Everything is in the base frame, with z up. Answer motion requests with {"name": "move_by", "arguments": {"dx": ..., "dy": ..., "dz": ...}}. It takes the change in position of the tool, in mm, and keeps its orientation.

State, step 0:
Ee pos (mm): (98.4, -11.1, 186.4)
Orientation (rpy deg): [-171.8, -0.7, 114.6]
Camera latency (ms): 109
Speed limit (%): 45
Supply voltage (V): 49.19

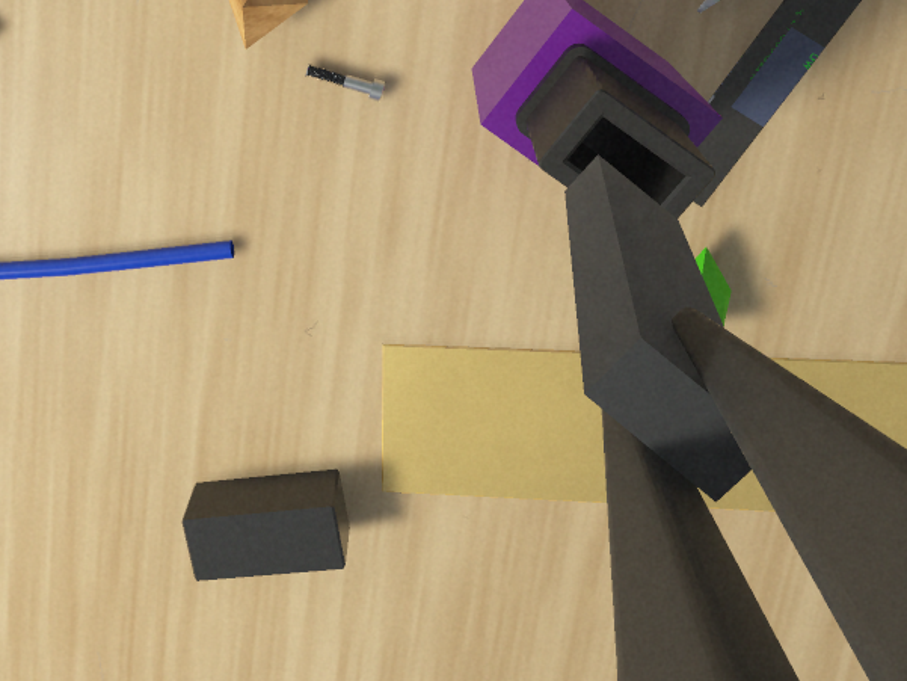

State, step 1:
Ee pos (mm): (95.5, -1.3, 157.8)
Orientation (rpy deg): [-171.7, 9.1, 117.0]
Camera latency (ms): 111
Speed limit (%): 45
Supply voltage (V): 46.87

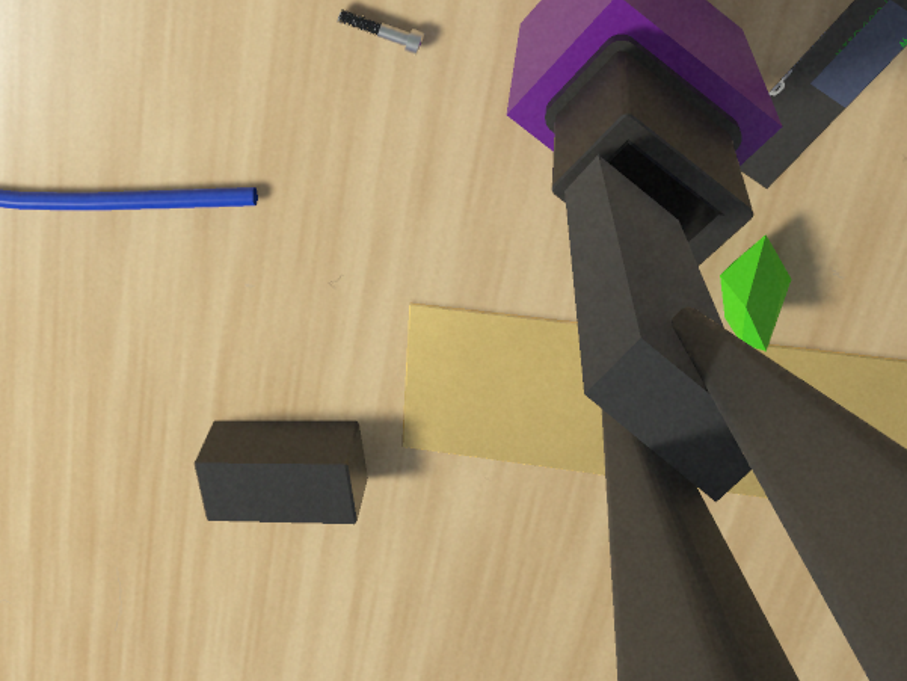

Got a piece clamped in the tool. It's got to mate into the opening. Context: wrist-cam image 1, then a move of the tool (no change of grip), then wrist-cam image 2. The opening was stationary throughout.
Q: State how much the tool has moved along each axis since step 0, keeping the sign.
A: (-2.9, 9.8, -28.6)

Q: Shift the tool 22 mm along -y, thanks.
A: {"name": "move_by", "arguments": {"dx": 0.0, "dy": -22.0, "dz": 0.0}}
